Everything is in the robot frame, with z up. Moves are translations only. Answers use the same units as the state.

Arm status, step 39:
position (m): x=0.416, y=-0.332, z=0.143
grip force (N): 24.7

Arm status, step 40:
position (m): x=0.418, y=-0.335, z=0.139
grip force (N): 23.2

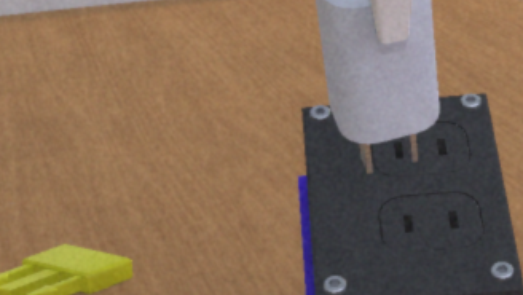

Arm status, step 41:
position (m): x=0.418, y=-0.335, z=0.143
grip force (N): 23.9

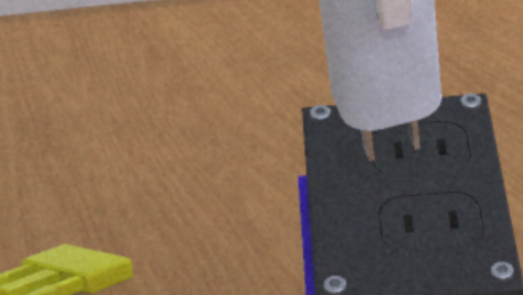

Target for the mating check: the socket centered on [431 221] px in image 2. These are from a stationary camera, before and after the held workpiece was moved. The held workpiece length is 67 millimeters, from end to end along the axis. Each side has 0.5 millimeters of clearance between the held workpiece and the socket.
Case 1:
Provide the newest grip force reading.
23.9 N
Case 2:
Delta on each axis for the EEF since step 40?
x=0.000, y=0.000, z=0.004
